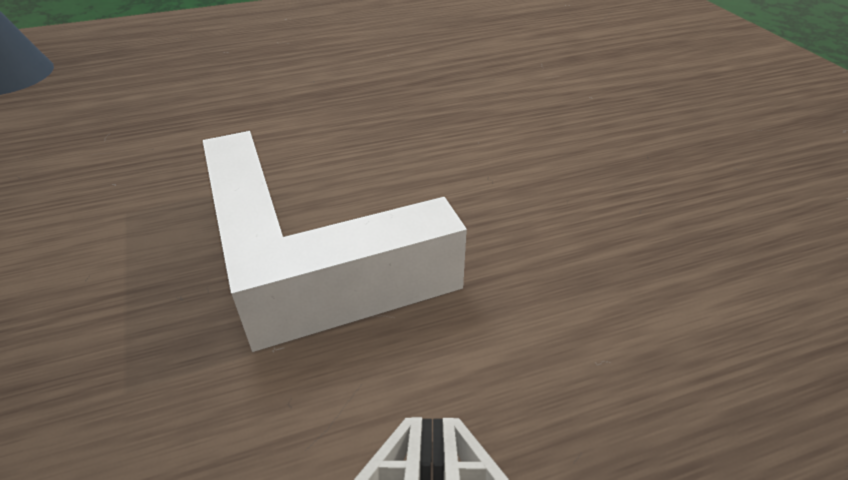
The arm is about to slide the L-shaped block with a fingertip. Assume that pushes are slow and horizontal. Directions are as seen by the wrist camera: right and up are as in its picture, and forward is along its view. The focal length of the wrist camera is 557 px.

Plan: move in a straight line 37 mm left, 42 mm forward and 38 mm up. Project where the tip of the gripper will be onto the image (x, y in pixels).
(314, 264)

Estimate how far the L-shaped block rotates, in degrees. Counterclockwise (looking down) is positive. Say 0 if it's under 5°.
0
